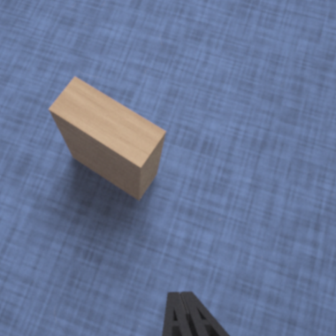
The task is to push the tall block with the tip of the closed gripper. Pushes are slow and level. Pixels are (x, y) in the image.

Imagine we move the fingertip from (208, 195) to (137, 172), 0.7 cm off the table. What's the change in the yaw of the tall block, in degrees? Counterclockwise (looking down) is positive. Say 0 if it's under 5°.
0
